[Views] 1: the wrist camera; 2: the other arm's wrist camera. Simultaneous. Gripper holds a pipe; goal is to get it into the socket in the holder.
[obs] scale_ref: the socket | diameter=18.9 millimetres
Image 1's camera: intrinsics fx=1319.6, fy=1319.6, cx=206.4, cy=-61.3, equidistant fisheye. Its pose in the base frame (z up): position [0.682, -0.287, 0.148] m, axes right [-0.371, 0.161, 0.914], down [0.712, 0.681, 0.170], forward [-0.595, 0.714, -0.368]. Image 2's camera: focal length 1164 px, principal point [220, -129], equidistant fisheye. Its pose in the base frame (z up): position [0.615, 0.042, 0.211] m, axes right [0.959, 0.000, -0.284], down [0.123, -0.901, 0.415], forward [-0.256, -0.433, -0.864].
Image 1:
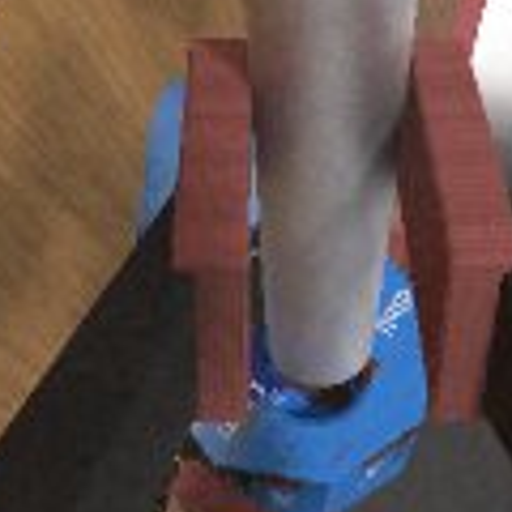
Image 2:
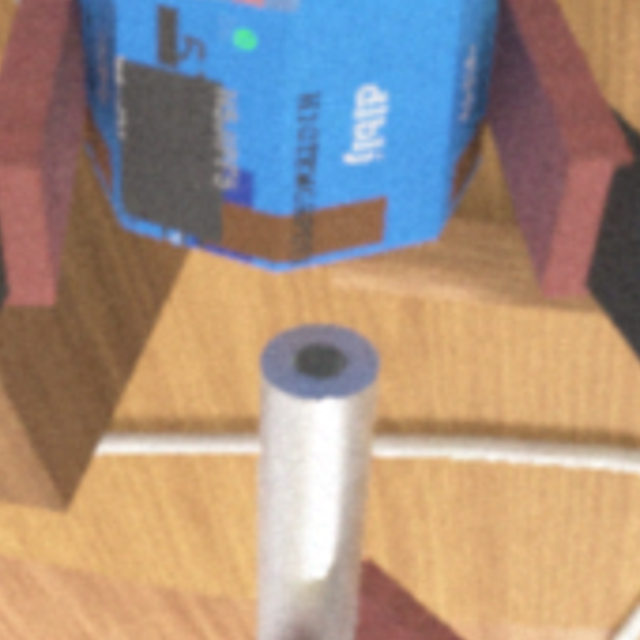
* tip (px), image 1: [320, 336]
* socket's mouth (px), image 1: [312, 370]
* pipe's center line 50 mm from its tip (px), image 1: [324, 201]
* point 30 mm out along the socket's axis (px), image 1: [320, 311]
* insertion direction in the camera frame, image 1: [0.02, 0.62, 0.79]
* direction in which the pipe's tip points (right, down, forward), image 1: [0.06, 0.62, 0.78]
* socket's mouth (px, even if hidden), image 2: [301, 177]
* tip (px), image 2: [320, 361]
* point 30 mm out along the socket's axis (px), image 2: [292, 348]
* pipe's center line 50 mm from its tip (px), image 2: [309, 567]
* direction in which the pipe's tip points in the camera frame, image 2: [-0.01, -0.95, -0.31]
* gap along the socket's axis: 30.3 mm
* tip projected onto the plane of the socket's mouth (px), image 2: [331, 188]
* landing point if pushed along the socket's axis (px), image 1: [311, 394]

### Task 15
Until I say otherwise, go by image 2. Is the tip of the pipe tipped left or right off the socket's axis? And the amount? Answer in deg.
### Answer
left, 1.2 deg

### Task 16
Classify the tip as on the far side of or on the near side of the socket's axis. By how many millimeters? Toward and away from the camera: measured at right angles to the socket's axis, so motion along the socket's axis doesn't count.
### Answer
near side, 2.3 mm

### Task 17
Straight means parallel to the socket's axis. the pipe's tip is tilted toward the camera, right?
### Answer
yes

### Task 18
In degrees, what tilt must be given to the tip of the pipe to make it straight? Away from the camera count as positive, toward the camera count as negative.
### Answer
+1.8°
